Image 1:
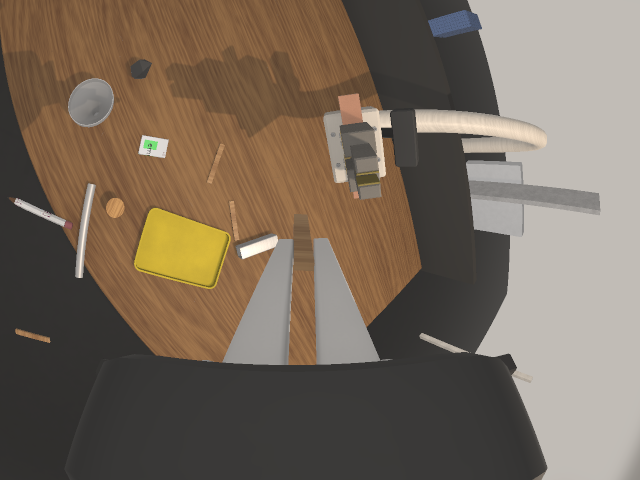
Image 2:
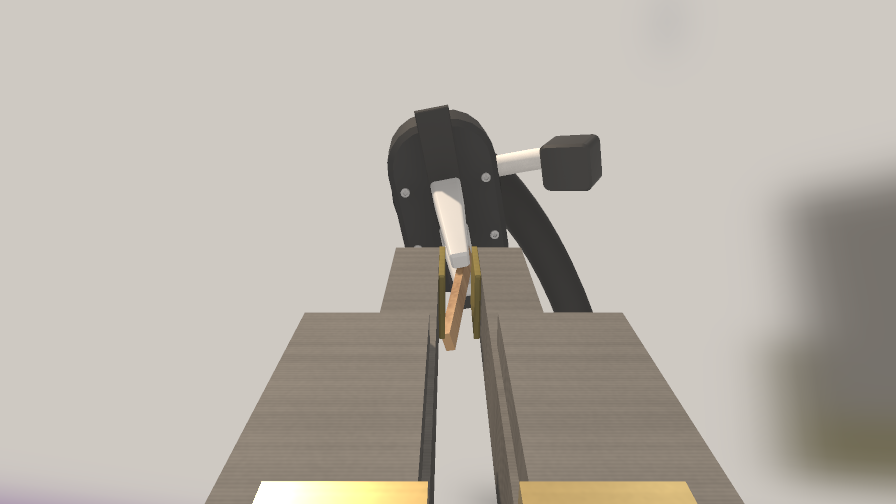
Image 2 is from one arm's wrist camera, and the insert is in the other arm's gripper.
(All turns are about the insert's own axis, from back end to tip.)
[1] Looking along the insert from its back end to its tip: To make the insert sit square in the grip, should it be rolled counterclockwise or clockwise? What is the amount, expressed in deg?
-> 5° counterclockwise

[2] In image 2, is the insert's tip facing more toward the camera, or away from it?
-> Toward

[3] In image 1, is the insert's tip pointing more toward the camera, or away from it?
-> Away

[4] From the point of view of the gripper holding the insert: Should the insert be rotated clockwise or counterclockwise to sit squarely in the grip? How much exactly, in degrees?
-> 5° counterclockwise
